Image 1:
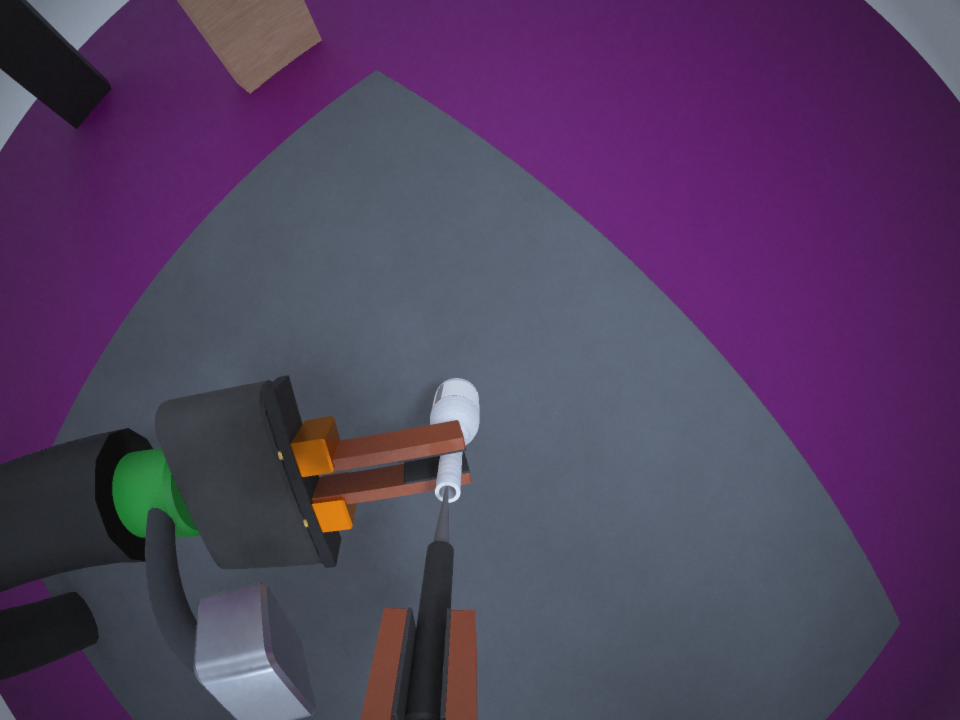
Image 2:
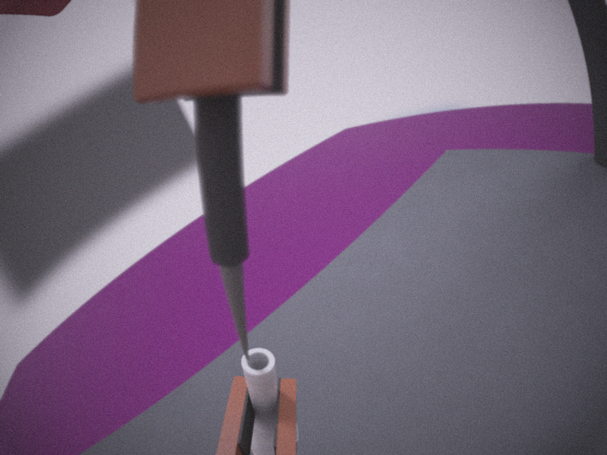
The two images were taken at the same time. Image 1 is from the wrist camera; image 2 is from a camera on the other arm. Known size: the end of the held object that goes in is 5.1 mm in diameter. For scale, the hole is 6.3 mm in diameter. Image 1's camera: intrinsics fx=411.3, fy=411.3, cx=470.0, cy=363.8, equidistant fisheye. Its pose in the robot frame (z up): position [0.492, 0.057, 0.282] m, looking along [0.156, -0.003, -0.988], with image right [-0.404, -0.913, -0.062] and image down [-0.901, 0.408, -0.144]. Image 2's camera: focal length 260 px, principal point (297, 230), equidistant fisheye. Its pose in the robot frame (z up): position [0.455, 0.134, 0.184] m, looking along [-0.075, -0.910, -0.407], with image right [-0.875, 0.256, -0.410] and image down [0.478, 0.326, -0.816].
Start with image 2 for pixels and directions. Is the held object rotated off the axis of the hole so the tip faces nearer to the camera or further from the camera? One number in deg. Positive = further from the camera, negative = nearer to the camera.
0.0
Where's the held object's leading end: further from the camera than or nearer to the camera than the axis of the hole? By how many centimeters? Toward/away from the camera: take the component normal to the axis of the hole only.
0.10 cm further
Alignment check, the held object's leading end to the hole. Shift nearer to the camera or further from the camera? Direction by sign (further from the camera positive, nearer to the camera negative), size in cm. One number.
-0.10
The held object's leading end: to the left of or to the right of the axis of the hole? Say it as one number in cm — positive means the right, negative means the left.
-0.28
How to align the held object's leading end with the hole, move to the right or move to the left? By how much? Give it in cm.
0.28 cm right
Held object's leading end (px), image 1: (446, 486)
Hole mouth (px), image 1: (447, 492)
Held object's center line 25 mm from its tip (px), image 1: (442, 530)
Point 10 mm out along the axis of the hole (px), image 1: (446, 508)
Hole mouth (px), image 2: (257, 361)
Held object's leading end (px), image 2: (247, 358)
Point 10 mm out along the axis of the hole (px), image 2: (254, 338)
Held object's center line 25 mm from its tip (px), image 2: (235, 291)
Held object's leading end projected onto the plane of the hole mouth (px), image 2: (247, 359)
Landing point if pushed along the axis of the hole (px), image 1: (447, 485)
